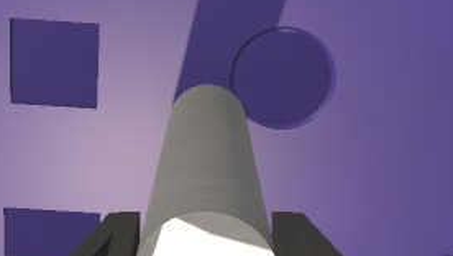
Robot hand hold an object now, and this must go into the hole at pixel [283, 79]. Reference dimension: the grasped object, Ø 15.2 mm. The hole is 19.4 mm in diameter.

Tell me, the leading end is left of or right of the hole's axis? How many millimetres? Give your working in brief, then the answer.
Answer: Leading end at (207, 122), hole at (283, 79)
Gap along the axis ≈ 1.8 mm
Pushed straight in, it lands at (207, 119)
Its miss has a component of 81.4 px left
Scale that way ≈ 5.08 px/mm
Offset = 81.4 / 5.08 = 16.0 mm
So: 16.0 mm left

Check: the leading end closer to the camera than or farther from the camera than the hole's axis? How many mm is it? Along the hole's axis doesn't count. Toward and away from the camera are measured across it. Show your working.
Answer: Leading end at (207, 122), hole at (283, 79)
Gap along the axis ≈ 1.8 mm
Pushed straight in, it lands at (207, 119)
Its miss has a component of 27.1 px farther from the camera
Scale that way ≈ 4.87 px/mm
Offset = 27.1 / 4.87 = 5.6 mm
So: 5.6 mm farther

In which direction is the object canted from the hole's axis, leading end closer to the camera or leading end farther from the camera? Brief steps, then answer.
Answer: If it were straight, the object would be seen about 18° from end-on
It's seen about 13° from end-on
Its back end leans 18 - 13 = 5° closer to the camera, so its leading end points farther from the camera
So: farther
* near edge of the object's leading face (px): (200, 85)
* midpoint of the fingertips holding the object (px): (206, 239)
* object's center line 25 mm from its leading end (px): (207, 155)
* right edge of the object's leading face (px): (245, 115)
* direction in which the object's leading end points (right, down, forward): [0.00, -0.19, 0.98]
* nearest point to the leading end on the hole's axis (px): (283, 81)
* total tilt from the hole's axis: 5°
